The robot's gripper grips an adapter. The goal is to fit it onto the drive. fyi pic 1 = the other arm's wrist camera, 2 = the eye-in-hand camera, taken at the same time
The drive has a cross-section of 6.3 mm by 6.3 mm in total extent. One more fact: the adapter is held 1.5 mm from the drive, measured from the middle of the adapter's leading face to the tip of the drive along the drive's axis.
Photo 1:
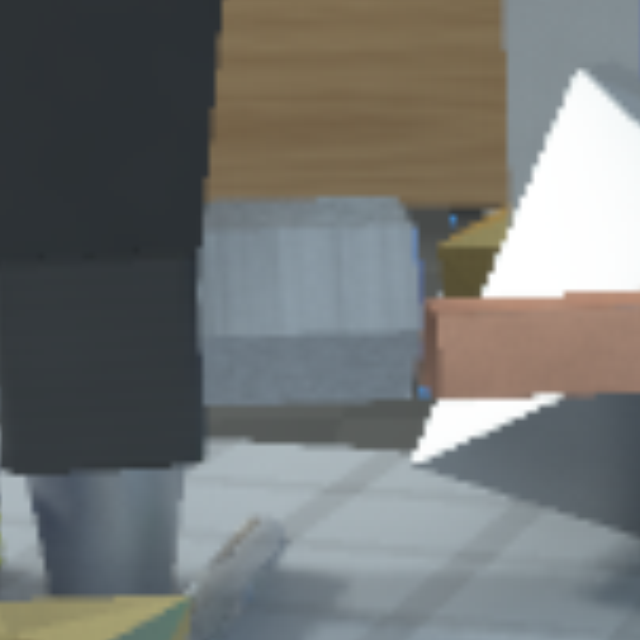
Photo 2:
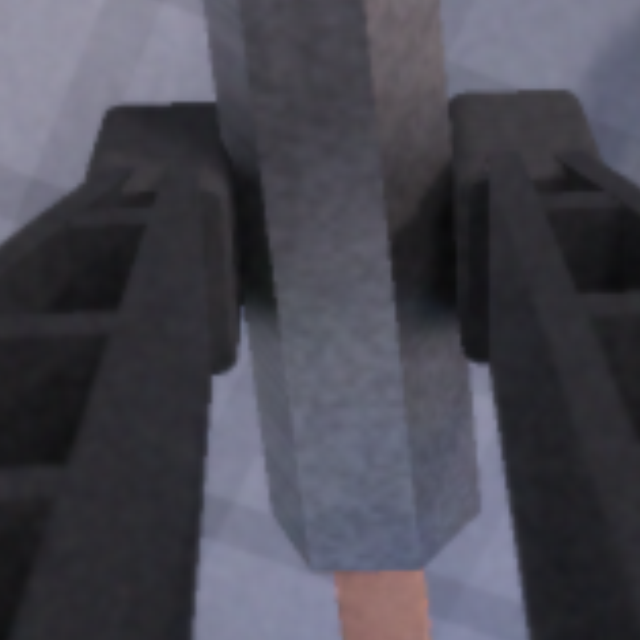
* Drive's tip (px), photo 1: (430, 350)
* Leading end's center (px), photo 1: (406, 296)
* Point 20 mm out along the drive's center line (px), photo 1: (149, 367)
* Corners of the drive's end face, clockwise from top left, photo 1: (420, 298), (438, 314), (439, 404), (422, 385)
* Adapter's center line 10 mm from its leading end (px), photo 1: (265, 301)
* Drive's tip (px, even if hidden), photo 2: (371, 502)
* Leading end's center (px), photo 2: (376, 515)
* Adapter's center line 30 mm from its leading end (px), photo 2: (333, 120)
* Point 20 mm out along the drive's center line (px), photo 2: (342, 252)
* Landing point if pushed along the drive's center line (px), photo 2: (378, 534)
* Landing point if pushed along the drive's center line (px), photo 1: (427, 295)
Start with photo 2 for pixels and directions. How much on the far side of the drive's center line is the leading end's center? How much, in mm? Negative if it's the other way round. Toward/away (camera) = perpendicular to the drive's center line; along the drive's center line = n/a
-3.9
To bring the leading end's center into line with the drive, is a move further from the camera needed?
Yes
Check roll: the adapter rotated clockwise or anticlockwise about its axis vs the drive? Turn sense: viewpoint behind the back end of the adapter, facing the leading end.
Anticlockwise
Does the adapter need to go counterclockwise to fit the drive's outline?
No
